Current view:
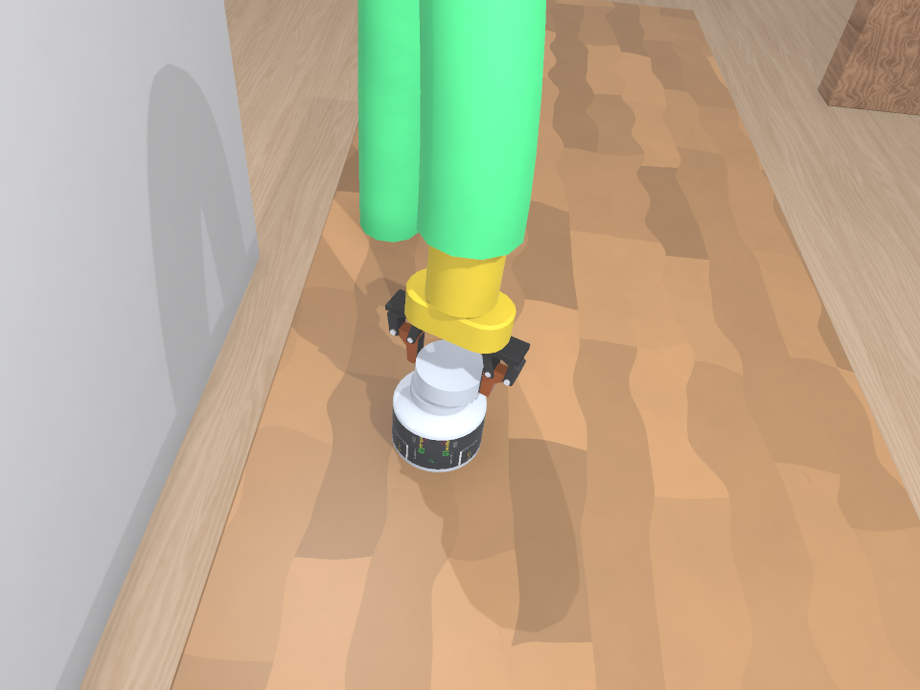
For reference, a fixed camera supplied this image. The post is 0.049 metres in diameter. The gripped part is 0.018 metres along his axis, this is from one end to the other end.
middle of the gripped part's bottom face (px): (448,380)
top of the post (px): (441,383)
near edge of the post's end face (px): (439,405)
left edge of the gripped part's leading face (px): (414,376)
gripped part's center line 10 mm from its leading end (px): (449,371)
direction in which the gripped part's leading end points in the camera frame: [-0.11, 0.69, 0.71]
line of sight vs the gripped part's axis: 41.8°
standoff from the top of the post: 6.5 mm
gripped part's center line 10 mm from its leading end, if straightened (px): (449,371)
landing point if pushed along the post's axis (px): (448,385)
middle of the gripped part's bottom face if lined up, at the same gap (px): (442,377)
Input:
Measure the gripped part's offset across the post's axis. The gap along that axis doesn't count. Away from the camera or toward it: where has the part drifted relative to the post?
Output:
Toward it
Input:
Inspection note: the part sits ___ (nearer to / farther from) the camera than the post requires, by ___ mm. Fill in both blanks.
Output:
Nearer to, 2.1 mm
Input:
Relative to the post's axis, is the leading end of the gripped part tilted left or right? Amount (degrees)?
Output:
1.5° left
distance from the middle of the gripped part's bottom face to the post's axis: 5.5 mm
